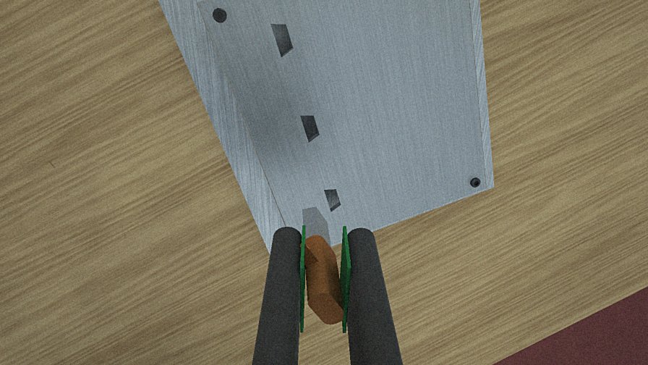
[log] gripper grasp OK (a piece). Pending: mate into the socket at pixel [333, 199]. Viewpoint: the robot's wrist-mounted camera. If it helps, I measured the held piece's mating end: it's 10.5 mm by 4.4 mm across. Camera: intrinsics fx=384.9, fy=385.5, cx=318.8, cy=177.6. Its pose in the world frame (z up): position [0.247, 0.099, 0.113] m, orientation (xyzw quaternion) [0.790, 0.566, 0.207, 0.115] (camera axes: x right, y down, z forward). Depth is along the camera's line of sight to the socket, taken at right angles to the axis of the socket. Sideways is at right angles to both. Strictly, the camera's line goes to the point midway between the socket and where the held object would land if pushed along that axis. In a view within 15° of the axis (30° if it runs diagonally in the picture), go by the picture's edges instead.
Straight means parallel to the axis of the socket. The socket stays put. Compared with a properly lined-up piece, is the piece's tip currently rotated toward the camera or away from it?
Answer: The tip is rotated 4° toward the camera.

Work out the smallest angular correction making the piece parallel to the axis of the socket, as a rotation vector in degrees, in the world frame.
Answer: [-8, -5, 0]

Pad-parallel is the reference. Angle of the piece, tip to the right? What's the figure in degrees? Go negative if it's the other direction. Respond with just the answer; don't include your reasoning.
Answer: -4

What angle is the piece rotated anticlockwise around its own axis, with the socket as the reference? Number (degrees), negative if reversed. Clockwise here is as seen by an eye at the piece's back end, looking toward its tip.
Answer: 14

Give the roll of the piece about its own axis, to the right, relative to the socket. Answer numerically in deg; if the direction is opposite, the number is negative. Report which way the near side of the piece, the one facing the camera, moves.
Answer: -14

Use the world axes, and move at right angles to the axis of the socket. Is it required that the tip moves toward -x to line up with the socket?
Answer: No

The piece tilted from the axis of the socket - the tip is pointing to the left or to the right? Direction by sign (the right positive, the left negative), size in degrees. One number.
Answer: 9

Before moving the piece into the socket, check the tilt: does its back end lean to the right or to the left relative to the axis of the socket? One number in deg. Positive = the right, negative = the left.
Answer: -9

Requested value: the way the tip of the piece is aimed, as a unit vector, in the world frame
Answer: [-0.08, 0.14, -0.99]

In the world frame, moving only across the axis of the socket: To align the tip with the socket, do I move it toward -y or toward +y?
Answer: +y

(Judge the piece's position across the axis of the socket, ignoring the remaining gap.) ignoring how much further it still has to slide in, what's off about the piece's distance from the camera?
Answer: it's too close

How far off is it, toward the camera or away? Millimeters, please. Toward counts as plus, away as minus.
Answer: +14 mm
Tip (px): [315, 216]
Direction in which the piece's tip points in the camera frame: [-0.08, -0.52, 0.85]
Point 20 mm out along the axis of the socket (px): [345, 224]
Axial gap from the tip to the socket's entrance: 29 mm
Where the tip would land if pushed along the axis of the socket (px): [302, 179]
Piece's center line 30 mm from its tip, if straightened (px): [337, 274]
